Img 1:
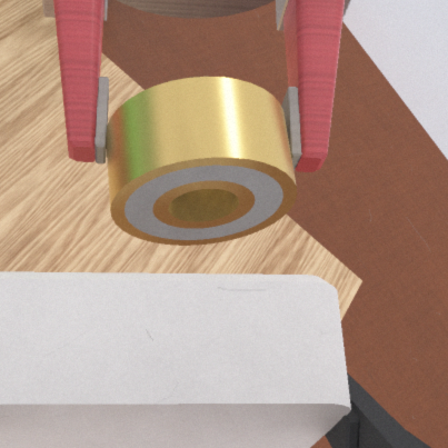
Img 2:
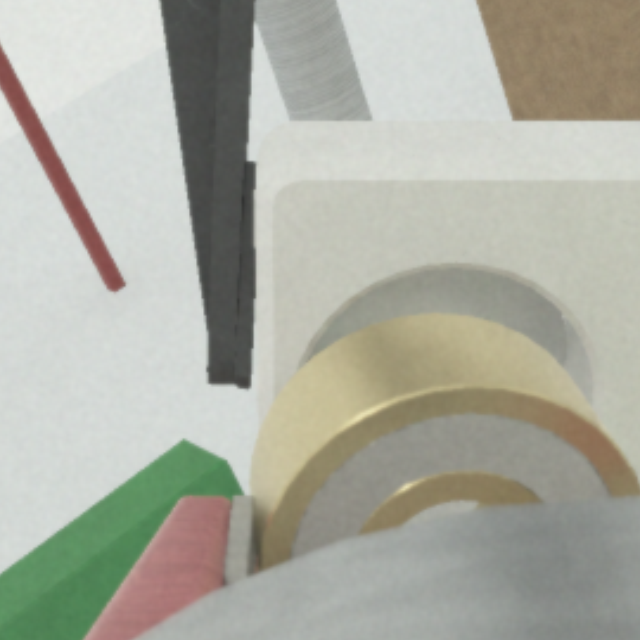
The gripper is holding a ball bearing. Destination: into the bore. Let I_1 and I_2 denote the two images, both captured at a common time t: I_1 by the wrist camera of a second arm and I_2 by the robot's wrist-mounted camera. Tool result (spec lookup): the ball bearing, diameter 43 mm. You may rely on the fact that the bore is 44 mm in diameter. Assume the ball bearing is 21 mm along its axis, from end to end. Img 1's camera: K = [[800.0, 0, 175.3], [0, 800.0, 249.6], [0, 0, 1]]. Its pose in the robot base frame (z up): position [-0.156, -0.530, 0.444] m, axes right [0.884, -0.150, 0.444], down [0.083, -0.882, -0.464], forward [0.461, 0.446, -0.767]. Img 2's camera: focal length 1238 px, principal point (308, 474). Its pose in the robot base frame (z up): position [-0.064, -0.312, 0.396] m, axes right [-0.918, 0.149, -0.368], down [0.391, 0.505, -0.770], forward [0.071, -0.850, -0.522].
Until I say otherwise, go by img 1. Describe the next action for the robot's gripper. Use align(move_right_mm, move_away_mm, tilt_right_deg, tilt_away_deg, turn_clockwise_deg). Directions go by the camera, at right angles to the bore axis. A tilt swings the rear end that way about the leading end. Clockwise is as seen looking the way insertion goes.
align(-7.3, 4.9, 4, 1, 0)
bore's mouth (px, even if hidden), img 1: (175, 336)
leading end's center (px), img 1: (203, 205)
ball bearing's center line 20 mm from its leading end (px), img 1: (195, 132)
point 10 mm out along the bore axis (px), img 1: (174, 294)
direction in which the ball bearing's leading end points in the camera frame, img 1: [0.09, 0.91, -0.41]
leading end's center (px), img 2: (423, 477)
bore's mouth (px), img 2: (446, 414)
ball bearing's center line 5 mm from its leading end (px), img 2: (430, 497)
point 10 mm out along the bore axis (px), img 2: (454, 445)
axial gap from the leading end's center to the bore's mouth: 29.7 mm
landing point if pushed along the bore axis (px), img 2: (401, 379)
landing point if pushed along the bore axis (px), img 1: (209, 327)
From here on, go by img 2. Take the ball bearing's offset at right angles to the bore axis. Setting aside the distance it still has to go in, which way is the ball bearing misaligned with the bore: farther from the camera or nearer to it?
Nearer
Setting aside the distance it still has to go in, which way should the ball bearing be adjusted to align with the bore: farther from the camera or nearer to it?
Farther
